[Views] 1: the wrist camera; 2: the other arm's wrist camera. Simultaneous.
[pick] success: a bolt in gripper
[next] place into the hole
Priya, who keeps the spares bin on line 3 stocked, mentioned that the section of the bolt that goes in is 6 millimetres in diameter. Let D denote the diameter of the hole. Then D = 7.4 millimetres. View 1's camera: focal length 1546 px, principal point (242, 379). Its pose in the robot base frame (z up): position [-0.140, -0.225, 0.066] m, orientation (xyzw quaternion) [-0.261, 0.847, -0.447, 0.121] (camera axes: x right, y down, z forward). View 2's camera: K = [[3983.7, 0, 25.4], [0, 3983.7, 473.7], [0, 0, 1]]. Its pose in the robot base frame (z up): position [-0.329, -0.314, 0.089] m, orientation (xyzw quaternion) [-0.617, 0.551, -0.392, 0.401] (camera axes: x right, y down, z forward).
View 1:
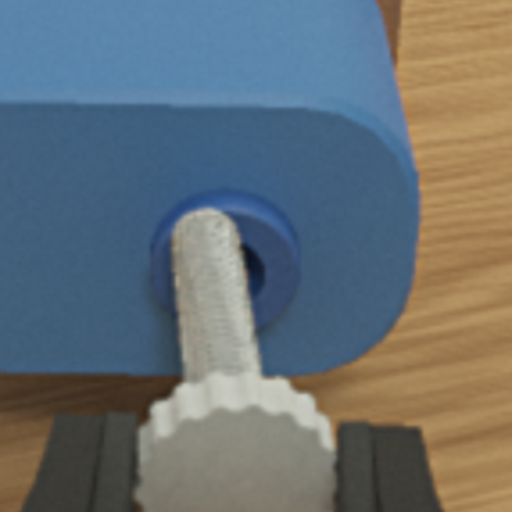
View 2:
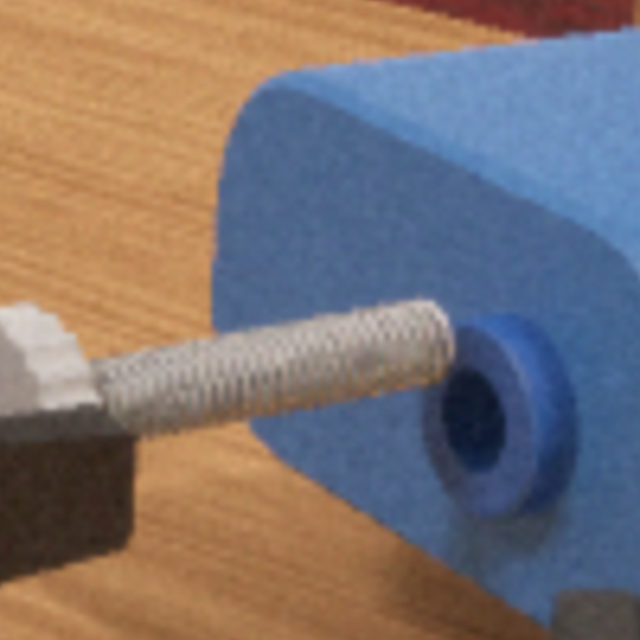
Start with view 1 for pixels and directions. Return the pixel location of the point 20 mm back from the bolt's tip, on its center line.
(221, 363)
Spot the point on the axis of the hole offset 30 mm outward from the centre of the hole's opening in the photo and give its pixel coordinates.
(227, 477)
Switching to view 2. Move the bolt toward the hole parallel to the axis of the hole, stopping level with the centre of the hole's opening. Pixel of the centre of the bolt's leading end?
(463, 335)
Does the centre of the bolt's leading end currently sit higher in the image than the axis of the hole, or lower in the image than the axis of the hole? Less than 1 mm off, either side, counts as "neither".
higher
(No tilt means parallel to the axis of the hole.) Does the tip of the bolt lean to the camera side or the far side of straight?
It leans to the far side, by 4°.
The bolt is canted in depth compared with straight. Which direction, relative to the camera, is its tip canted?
Away from the camera
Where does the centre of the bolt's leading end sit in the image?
(427, 341)
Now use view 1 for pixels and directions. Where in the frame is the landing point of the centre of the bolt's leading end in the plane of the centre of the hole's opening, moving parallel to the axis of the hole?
(205, 221)
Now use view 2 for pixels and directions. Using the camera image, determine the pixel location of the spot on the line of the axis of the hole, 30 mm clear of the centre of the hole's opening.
(95, 487)
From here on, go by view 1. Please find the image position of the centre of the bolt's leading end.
(204, 237)
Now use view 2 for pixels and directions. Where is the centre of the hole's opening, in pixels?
(473, 421)
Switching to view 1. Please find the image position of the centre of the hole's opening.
(225, 275)
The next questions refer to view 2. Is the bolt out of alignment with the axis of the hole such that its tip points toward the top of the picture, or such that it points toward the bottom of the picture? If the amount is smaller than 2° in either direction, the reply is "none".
none
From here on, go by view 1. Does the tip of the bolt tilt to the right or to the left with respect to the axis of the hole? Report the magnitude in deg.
4° left
